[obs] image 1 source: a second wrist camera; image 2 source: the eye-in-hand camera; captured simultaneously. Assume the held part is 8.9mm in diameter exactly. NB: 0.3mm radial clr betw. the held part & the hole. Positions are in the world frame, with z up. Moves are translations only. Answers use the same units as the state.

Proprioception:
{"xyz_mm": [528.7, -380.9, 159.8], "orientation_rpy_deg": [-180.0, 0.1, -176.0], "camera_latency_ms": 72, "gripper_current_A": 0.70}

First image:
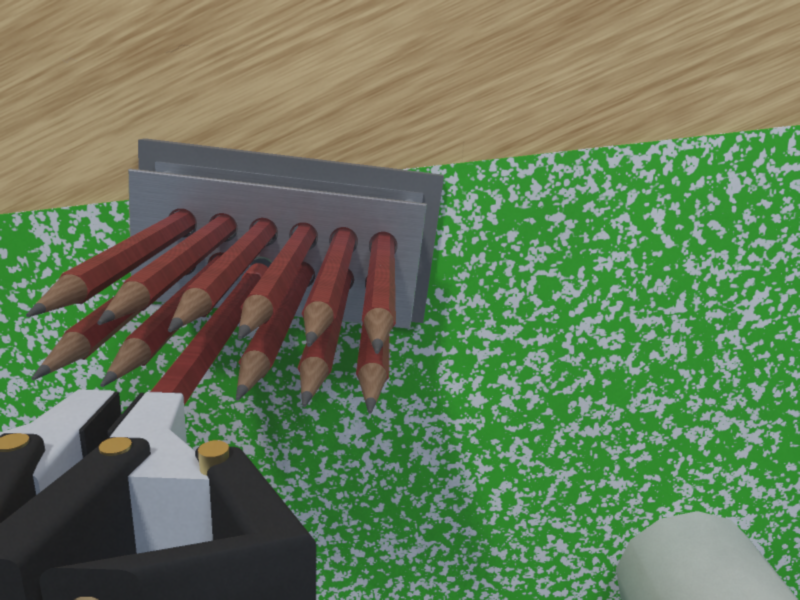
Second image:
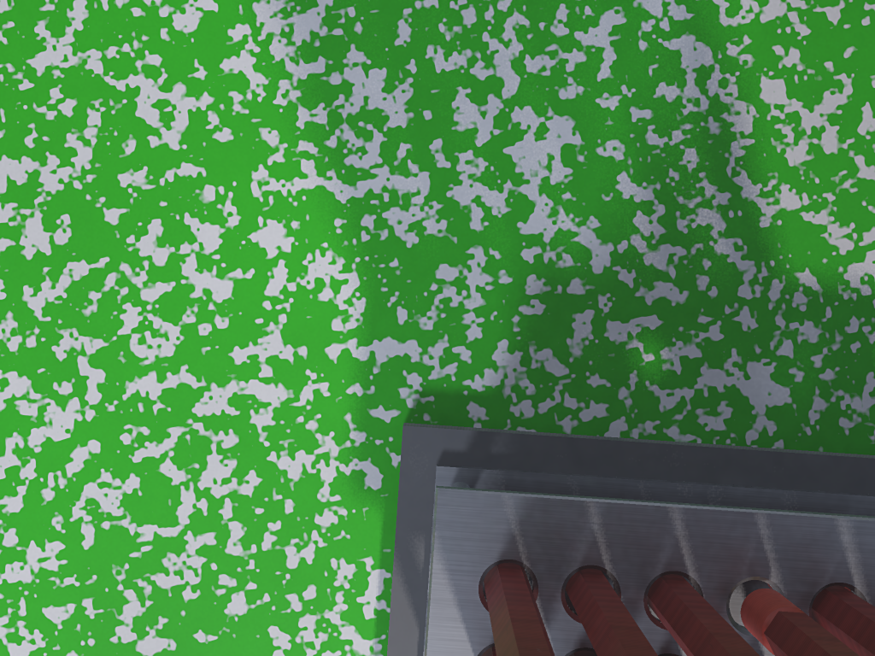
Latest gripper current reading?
0.70 A
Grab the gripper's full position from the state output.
[528.7, -380.9, 159.8]
